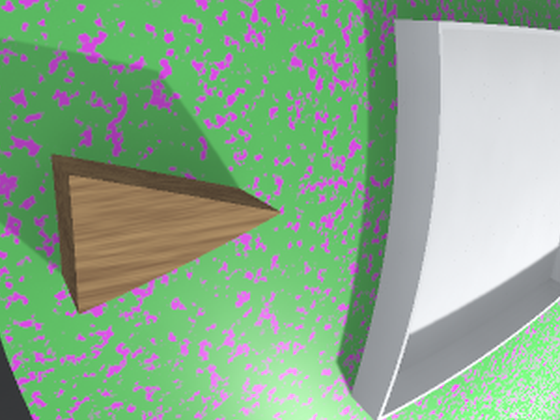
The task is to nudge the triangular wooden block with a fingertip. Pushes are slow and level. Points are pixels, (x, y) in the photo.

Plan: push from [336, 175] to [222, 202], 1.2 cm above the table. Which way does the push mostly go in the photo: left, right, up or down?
left

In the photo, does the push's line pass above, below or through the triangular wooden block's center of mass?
Through it

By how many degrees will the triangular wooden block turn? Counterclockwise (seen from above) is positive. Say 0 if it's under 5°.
0
